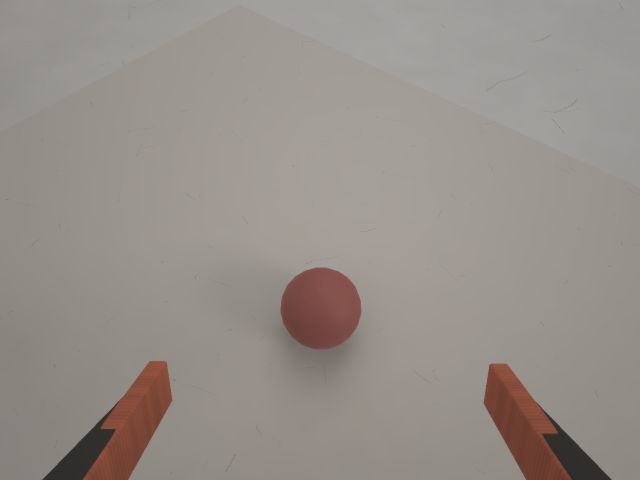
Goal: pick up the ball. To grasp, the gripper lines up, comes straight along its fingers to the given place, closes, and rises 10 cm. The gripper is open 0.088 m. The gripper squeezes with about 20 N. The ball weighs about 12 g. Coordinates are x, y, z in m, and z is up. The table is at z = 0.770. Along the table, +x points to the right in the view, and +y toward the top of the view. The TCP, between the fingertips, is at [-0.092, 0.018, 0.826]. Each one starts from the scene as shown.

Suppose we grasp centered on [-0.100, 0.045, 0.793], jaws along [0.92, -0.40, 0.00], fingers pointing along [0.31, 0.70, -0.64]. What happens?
It slips out as the fingers close.

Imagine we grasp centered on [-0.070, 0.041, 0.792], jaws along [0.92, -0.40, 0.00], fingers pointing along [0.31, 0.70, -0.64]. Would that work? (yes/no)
no

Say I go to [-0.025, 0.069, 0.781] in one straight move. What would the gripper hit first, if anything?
The ball

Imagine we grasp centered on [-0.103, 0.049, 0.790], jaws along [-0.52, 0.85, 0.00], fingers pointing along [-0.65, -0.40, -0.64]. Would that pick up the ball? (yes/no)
yes

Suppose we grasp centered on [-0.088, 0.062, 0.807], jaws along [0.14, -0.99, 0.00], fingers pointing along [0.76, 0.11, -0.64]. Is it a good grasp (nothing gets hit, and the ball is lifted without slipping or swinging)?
No.

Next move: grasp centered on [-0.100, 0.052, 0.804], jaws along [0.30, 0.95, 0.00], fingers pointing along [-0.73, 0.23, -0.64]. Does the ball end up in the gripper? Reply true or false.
false

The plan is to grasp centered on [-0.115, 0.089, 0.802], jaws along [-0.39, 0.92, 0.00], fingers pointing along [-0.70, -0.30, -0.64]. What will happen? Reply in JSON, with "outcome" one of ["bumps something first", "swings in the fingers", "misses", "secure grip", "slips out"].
{"outcome": "bumps something first"}

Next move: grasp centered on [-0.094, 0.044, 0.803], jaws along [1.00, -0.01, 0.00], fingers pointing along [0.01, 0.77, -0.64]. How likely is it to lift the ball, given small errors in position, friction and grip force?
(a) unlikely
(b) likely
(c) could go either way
a

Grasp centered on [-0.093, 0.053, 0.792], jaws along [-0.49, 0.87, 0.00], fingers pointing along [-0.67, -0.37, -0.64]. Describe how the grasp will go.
It's held firmly, and lifts cleanly.

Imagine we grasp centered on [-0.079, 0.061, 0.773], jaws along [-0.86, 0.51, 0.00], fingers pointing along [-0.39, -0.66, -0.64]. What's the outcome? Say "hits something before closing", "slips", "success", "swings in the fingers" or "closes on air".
hits something before closing
